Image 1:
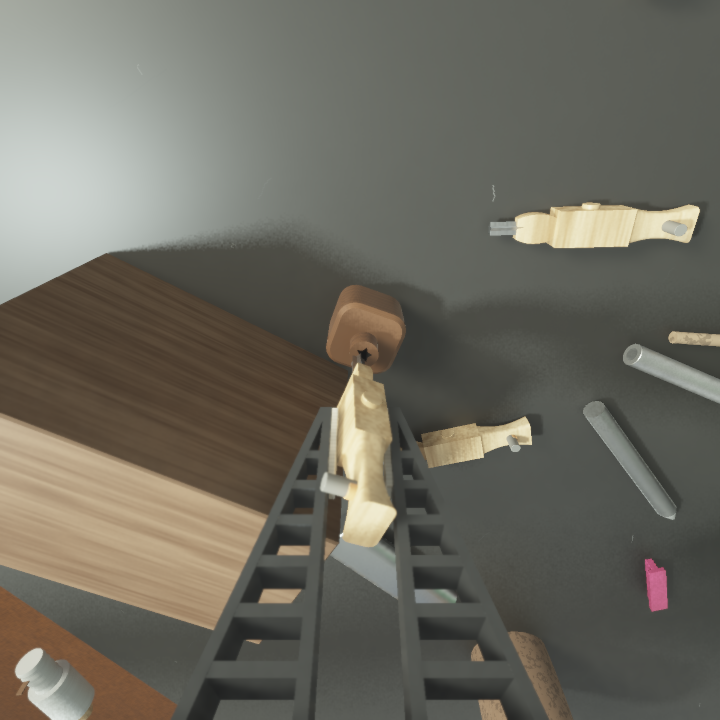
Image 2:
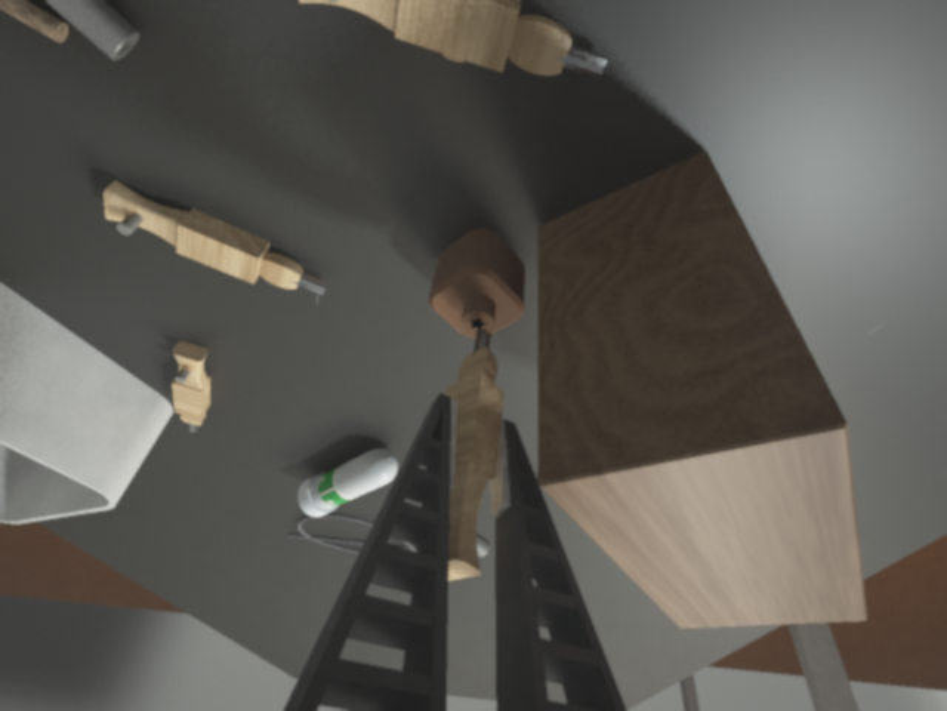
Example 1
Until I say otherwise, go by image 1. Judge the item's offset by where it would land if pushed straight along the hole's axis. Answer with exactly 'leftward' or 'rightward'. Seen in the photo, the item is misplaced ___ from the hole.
leftward

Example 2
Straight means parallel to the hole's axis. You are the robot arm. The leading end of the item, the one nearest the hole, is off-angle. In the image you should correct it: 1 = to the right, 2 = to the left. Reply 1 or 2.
1
